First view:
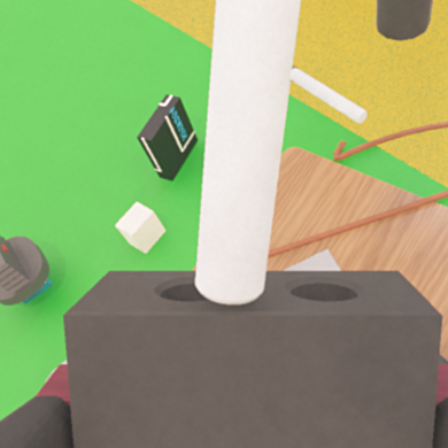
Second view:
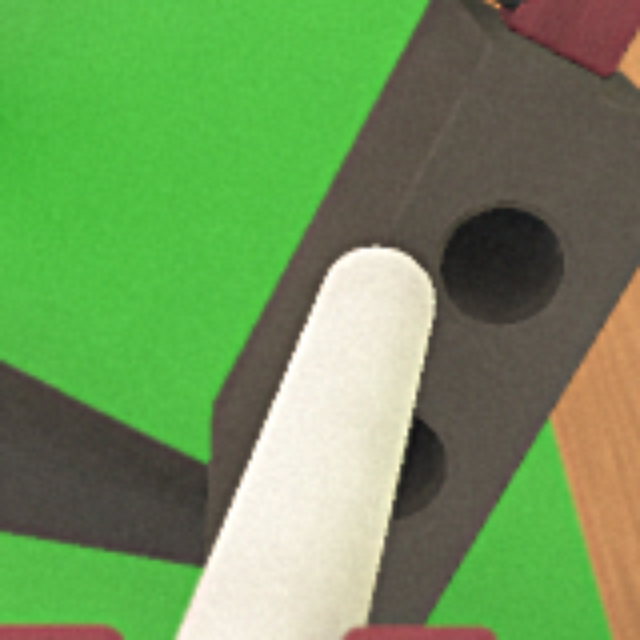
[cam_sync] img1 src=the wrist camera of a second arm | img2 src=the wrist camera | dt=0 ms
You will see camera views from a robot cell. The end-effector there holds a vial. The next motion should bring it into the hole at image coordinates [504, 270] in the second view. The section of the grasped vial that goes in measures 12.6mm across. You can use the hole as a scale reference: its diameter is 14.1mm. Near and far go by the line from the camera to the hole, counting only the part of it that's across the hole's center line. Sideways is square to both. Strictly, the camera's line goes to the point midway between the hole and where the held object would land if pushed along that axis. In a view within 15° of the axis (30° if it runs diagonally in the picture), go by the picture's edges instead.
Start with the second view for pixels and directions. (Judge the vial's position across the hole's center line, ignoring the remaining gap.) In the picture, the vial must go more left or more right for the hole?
More right

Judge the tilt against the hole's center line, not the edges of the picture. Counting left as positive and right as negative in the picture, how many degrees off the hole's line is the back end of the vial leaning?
11°
